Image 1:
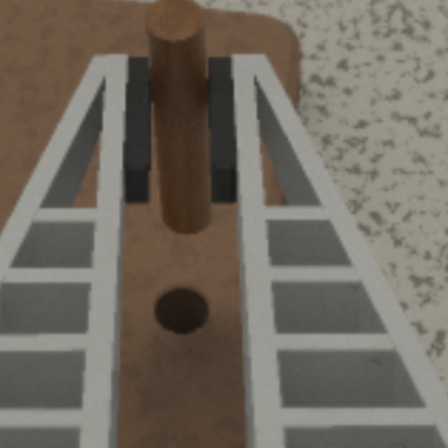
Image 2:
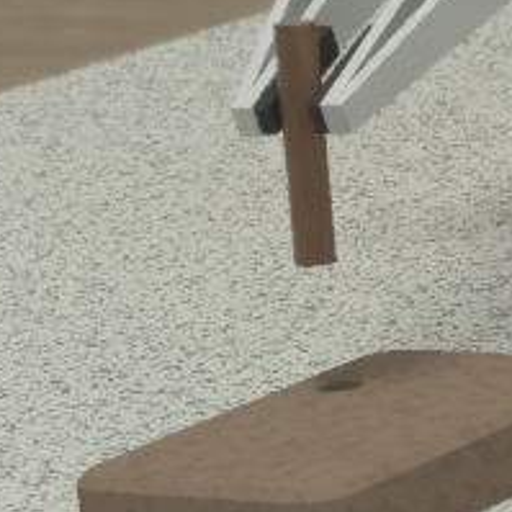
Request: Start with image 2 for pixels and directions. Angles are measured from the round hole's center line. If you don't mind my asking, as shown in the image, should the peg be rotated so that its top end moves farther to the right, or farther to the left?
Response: Its top end should move 3° farther to the left.
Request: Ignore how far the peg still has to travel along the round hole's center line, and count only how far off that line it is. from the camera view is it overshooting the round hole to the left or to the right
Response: to the left
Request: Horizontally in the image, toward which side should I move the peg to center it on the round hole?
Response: The right.
